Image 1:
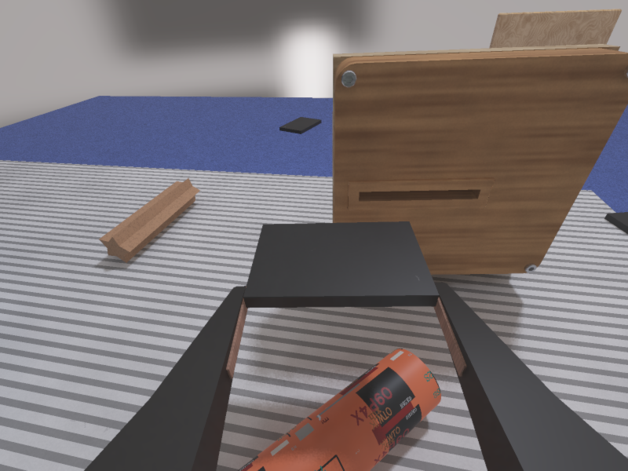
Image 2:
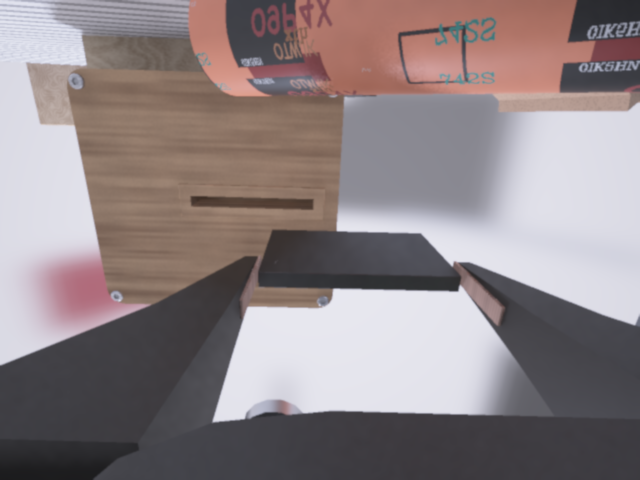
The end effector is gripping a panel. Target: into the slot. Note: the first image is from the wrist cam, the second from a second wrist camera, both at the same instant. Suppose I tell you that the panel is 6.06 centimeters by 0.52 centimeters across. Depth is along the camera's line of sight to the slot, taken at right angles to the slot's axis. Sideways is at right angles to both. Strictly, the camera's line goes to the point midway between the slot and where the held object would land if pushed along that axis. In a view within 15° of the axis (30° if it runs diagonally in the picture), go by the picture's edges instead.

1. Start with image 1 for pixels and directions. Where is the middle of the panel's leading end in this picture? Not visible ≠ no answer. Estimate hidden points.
(335, 227)
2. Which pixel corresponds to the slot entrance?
(418, 195)
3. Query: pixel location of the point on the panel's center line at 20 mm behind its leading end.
(337, 259)
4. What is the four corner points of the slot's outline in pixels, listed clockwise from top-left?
(359, 191), (480, 189), (477, 199), (358, 201)
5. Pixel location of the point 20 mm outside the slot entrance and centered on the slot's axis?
(429, 217)
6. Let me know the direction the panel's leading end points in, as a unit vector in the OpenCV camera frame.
[0.02, -0.60, 0.80]
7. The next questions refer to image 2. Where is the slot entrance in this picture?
(252, 202)
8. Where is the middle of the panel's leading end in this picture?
(346, 237)
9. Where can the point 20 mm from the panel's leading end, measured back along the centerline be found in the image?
(351, 255)
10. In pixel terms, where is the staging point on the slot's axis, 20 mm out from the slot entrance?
(244, 213)
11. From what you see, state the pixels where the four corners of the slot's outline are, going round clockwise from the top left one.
(190, 195), (313, 199), (313, 210), (191, 206)
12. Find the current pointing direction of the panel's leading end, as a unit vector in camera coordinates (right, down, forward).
[0.00, -0.35, 0.94]
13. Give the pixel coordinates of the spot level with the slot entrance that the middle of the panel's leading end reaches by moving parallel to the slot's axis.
(339, 214)
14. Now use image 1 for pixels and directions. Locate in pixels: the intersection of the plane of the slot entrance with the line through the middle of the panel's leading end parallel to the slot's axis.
(333, 189)
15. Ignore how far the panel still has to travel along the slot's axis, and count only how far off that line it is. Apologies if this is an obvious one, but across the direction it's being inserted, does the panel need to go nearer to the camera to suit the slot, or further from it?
further
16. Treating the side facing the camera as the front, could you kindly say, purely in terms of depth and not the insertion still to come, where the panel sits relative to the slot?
In front of it
